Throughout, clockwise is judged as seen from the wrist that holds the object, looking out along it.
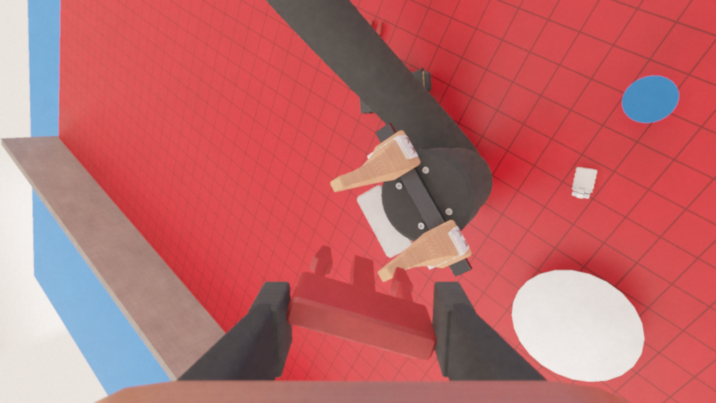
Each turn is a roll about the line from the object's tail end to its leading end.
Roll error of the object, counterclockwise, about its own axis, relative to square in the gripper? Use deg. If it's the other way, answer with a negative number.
-17.2
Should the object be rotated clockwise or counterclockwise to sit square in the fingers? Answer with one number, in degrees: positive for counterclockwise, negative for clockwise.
17.2
